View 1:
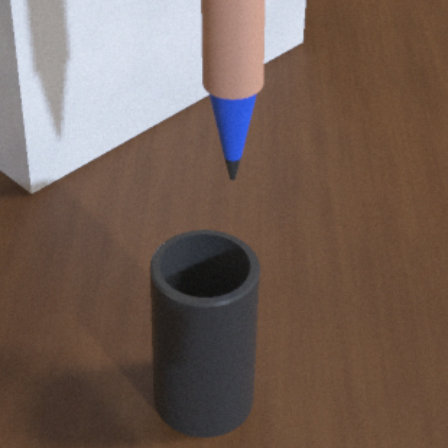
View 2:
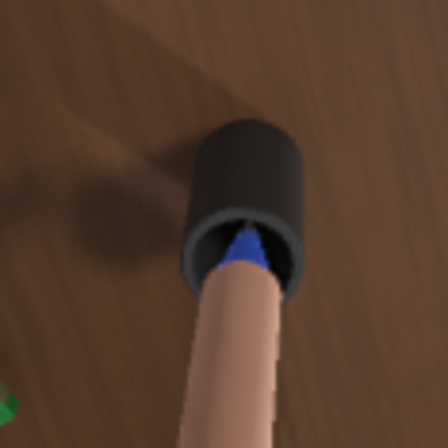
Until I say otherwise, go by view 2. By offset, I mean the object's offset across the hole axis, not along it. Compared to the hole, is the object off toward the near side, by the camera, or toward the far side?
Toward the near side, 11 mm.

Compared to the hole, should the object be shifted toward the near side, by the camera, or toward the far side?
Toward the far side, 11 mm.

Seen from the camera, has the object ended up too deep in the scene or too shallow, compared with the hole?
Too shallow
